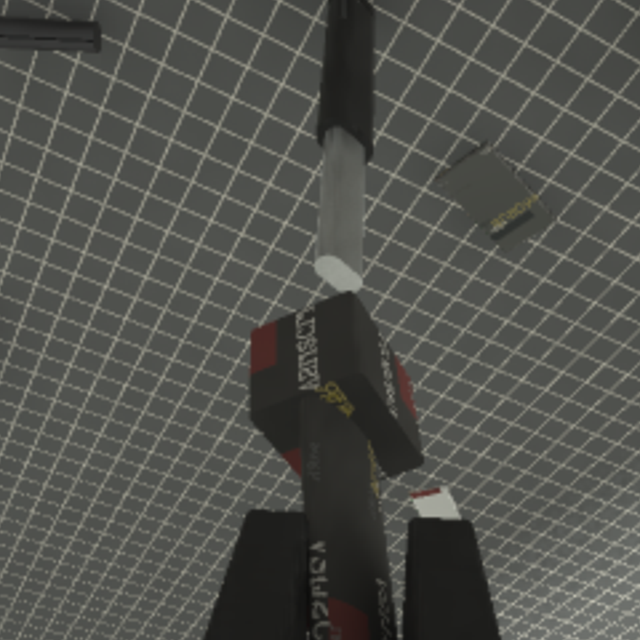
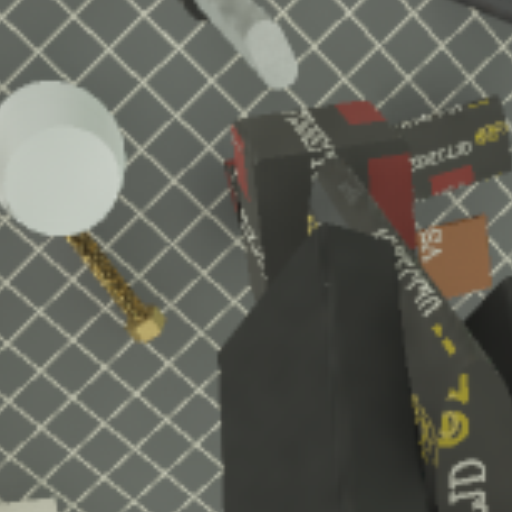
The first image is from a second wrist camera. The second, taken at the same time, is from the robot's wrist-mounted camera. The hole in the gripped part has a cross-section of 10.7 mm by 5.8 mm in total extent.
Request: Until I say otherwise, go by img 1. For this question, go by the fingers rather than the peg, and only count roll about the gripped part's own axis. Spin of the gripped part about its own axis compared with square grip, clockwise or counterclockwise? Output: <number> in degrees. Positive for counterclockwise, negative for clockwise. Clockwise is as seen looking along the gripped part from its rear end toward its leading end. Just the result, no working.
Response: 27

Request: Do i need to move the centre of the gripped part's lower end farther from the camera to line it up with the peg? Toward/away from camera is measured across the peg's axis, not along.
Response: Yes

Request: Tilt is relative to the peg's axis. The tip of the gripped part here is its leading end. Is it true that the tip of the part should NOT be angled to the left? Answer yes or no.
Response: yes

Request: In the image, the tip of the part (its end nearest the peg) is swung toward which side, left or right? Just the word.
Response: left

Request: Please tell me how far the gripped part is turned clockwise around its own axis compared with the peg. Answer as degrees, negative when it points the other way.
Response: 19
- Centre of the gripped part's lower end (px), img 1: [333, 356]
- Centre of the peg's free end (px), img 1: [338, 274]
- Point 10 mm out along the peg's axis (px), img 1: [336, 311]
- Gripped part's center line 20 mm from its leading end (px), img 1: [341, 465]
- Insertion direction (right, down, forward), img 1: [0.02, -0.68, 0.73]
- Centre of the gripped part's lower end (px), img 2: [310, 197]
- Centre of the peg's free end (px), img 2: [272, 54]
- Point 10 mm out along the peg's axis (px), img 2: [292, 75]
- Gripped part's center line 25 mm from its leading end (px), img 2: [360, 279]
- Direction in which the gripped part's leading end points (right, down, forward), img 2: [-0.08, -0.37, 0.92]
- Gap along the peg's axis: 30.5 mm
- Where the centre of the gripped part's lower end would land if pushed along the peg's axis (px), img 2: [248, 116]
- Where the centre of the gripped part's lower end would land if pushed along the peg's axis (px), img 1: [339, 233]

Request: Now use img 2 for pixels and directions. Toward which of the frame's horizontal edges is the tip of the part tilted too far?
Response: Toward the bottom edge

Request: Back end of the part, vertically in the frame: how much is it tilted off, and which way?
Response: 3°, up

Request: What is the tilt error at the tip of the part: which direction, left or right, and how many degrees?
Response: Right, 5°
